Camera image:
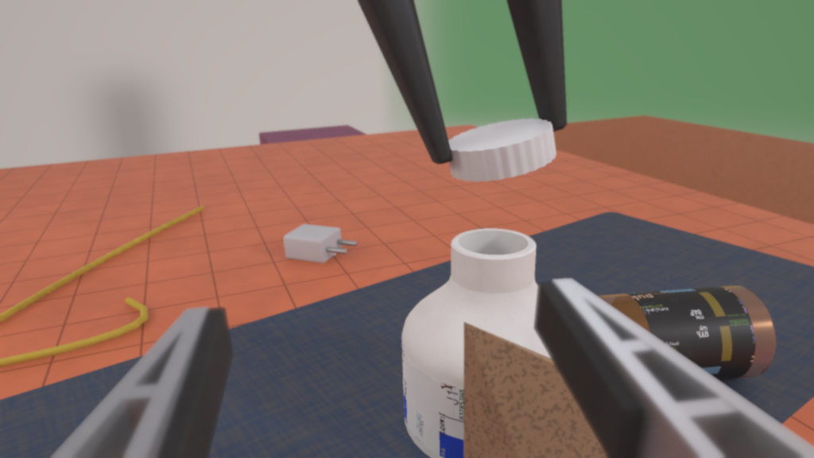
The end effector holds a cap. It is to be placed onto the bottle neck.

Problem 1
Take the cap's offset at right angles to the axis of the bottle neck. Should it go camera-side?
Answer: No.
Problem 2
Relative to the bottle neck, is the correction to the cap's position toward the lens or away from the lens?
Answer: Away from the lens
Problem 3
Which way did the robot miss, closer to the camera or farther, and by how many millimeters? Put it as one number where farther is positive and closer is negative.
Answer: -3.1 mm
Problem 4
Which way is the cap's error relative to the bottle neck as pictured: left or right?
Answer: Right
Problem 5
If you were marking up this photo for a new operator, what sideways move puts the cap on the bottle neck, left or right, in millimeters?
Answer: Left, 3.1 mm
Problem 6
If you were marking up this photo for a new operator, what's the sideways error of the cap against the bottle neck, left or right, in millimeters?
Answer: Right, 3.1 mm
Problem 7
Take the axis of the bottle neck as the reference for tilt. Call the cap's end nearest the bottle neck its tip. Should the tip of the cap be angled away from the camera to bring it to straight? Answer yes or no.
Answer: no
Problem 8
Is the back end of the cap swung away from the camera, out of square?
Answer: No
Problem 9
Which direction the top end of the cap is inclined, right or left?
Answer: It is inclined to the left.
